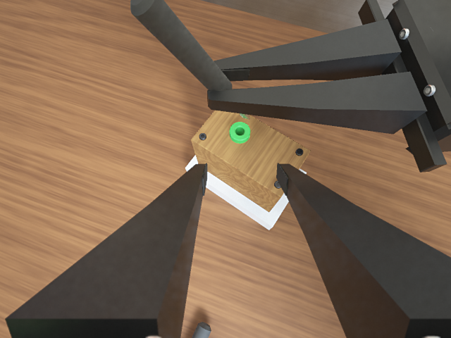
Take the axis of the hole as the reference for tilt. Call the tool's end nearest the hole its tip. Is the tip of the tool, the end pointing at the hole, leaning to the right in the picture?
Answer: Yes
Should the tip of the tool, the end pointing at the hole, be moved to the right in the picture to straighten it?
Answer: No
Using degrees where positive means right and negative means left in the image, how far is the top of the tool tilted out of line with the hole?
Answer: -25°
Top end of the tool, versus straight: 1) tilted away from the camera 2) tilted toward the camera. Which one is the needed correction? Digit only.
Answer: 1
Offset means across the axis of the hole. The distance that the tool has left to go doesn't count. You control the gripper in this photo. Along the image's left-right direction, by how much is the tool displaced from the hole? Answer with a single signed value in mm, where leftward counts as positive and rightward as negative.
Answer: -5.1 mm
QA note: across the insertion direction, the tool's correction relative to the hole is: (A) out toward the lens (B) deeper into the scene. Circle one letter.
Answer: A
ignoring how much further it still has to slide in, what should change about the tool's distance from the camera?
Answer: make it closer
